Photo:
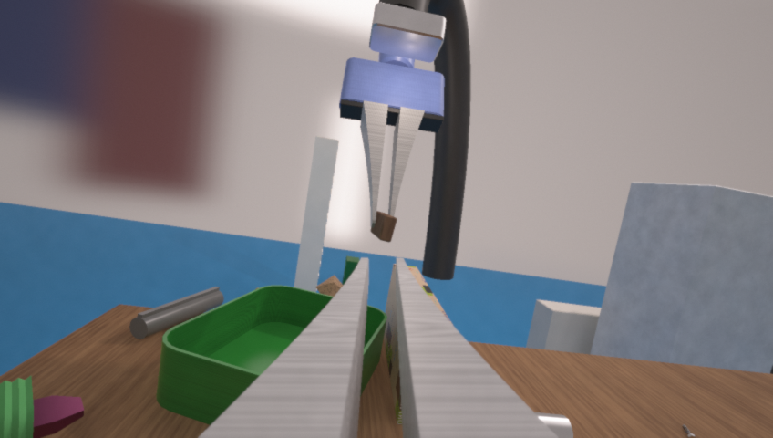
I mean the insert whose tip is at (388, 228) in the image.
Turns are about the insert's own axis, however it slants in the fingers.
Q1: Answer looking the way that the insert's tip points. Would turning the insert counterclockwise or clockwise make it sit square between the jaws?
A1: clockwise

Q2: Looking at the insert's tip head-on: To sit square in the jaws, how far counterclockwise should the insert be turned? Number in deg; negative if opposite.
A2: 7.9

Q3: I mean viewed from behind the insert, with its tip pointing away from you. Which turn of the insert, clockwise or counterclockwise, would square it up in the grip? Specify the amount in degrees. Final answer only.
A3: 7.9 degrees clockwise
